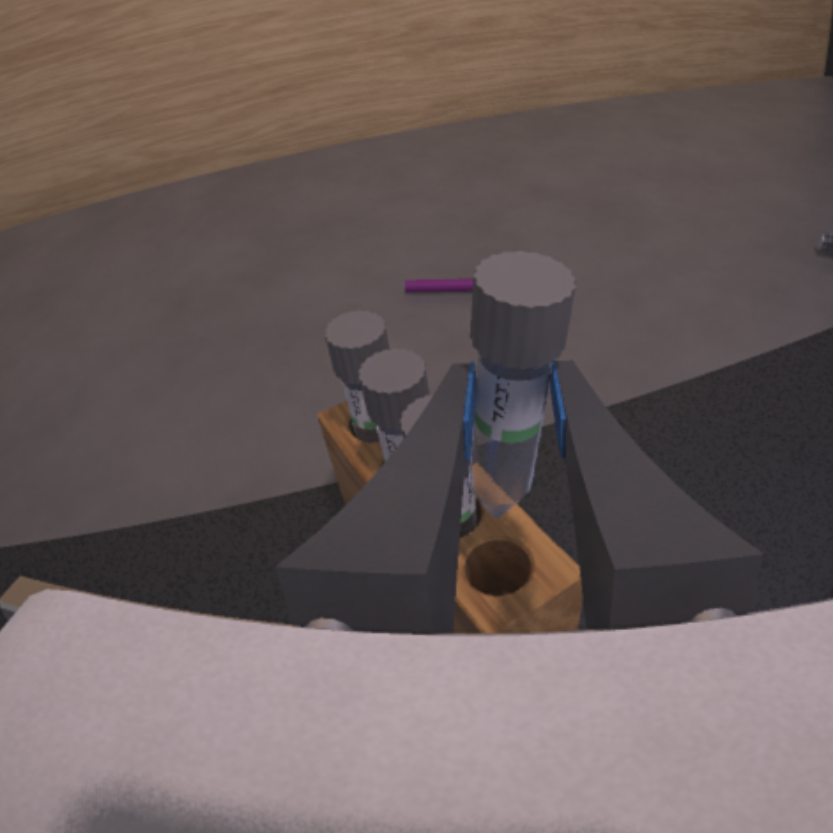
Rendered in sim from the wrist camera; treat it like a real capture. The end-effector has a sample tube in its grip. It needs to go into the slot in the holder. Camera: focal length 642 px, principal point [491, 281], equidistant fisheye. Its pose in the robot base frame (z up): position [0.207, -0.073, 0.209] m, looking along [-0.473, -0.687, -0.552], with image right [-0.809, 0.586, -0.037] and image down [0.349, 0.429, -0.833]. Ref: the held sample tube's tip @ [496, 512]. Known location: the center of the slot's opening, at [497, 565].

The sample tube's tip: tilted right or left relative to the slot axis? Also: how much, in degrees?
6° left
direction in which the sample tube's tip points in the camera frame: [-0.07, 0.83, 0.55]

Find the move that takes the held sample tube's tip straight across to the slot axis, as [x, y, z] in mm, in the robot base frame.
[2.5, 3.0, 0.0]
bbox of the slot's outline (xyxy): [464, 538, 531, 594]

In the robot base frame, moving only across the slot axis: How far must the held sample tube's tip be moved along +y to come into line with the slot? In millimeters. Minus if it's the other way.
3.0
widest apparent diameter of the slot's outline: 67 px
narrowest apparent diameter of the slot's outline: 56 px

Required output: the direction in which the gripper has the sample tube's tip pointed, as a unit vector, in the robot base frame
[0.09, -0.06, -0.99]
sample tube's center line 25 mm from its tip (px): [504, 447]
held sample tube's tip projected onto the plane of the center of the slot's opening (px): [498, 553]

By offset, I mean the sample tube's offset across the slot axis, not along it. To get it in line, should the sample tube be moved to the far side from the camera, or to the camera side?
To the camera side, 3.9 mm.

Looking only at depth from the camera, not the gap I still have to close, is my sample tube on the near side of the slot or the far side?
It's on the far side.
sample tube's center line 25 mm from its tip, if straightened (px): [492, 447]
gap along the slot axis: 20.0 mm
